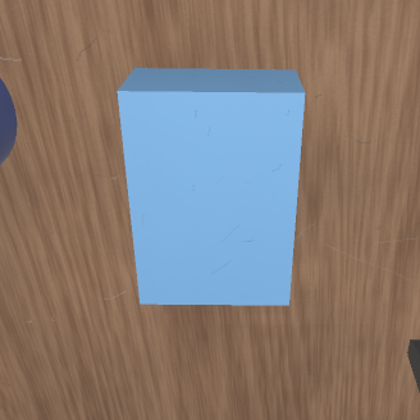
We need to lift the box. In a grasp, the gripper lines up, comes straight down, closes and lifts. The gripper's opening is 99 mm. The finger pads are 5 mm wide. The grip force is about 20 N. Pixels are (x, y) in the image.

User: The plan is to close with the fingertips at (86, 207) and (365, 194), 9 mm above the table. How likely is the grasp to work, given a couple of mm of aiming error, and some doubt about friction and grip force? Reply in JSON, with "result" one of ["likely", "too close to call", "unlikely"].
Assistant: {"result": "likely"}
